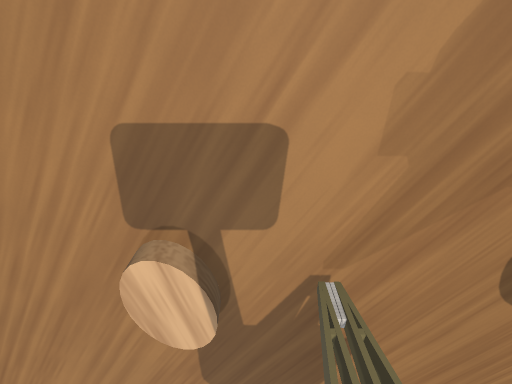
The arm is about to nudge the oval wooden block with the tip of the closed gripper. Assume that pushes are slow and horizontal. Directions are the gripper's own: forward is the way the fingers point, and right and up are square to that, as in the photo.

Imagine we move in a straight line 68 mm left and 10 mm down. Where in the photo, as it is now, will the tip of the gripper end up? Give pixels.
(195, 298)

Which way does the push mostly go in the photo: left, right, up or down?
left

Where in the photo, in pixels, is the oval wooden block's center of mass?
(175, 298)

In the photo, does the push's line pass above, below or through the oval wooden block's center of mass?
Through it

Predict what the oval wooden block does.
It slides along with almost no turn.
